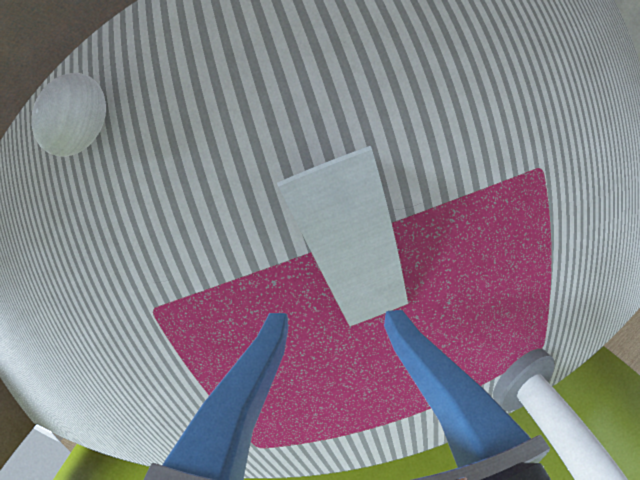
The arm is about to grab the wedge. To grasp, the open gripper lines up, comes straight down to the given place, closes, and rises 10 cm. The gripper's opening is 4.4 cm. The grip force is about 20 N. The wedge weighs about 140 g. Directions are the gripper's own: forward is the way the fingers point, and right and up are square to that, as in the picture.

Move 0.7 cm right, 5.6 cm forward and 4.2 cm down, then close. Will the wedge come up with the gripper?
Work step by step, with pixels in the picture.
Open fingertips: (309, 329) and (370, 328)
Their height above the table: 1.9 cm
Way in: clear.
Between the pads: nothing. They close 1.1 cm short of it.
Answer: No

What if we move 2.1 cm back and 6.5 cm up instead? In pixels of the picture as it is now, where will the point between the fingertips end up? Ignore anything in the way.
(344, 171)

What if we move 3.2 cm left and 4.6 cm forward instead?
(278, 281)

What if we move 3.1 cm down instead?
(335, 372)

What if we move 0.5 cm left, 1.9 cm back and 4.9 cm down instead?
(327, 421)

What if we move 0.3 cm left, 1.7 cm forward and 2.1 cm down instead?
(328, 337)

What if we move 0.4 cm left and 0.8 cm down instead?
(327, 336)

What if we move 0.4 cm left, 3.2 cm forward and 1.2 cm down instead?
(325, 309)
